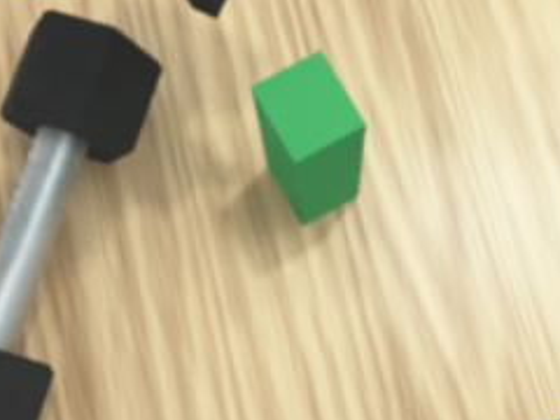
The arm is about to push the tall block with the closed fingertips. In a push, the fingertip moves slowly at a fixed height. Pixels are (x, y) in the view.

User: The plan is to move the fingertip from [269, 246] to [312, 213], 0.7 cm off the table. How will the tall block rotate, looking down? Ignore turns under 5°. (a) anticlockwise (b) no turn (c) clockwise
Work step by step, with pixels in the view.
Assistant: In the view, it goes mostly right.
The center of mass is at [310, 148]. Projected to the push's height, it's at [312, 177].
The push's line passes below the center of mass.
Pushing right, below the center of mass, turns it counterclockwise.
Answer: a
